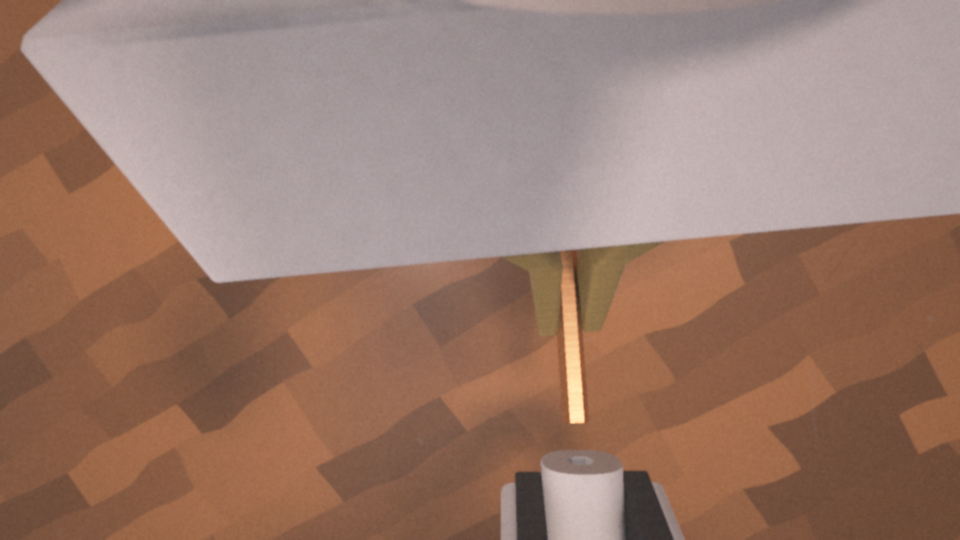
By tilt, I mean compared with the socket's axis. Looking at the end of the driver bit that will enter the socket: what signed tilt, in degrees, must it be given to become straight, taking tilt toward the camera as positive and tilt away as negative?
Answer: -7°
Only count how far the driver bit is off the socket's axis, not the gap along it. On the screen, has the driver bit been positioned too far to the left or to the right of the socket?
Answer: It has been positioned too far to the left.
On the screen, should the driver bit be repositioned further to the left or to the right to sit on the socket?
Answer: It should be repositioned further to the right.
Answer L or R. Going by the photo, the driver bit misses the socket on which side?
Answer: L
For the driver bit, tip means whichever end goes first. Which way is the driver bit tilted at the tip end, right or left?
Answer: Right
